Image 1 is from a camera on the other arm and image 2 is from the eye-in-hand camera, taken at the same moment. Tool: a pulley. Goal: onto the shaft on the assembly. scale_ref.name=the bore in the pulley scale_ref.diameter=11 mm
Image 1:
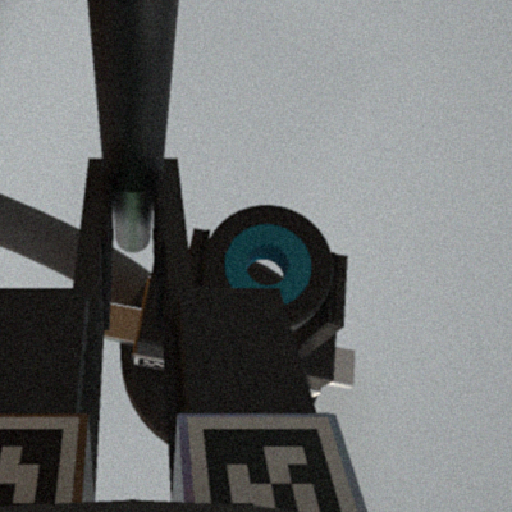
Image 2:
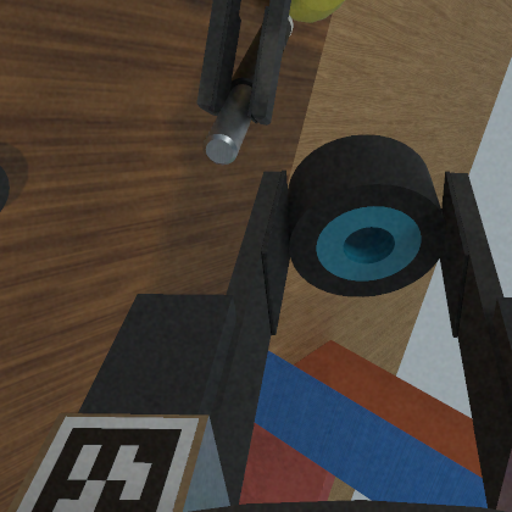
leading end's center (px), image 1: [267, 264]
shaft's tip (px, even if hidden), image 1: [133, 237]
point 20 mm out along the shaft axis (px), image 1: [133, 265]
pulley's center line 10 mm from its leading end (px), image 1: [265, 272]
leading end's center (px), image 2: [359, 192]
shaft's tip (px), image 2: [219, 151]
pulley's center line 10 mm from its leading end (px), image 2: [364, 221]
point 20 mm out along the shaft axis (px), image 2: [199, 194]
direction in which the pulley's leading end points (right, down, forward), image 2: [-0.11, -0.68, 0.73]
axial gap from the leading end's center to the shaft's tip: 11.9 mm
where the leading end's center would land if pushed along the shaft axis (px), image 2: [360, 167]
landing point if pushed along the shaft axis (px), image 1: [277, 247]
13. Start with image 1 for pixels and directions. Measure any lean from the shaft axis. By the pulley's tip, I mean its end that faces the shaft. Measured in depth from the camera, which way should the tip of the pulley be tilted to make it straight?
Away from the camera
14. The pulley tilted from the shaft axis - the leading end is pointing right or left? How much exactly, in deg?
left, 6°
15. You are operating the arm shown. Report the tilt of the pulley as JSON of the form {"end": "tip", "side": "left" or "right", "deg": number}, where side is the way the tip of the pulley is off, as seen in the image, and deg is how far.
{"end": "tip", "side": "left", "deg": 6}
